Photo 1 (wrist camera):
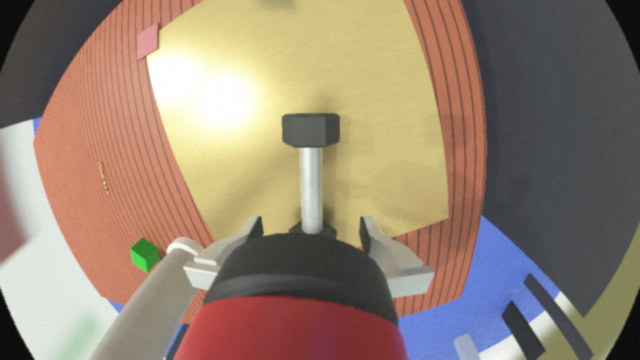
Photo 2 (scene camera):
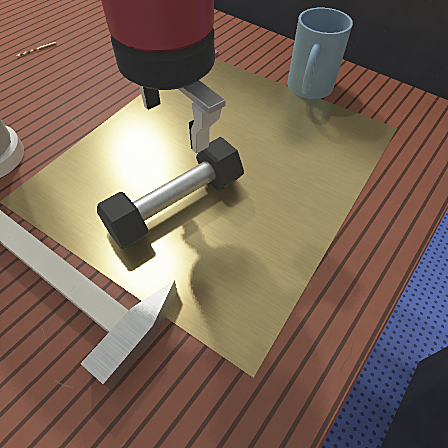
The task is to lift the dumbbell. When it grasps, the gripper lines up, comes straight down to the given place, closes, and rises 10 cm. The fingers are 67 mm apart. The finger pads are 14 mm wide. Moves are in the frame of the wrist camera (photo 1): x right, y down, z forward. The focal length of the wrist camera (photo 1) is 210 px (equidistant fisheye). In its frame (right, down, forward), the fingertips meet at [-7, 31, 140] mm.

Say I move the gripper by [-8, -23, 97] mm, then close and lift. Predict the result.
It's held firmly, and lifts cleanly.

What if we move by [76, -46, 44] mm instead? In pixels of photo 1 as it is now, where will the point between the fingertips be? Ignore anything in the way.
[395, 163]

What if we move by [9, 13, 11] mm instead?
[323, 239]

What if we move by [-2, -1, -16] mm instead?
[305, 229]

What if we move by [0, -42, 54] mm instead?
[313, 168]
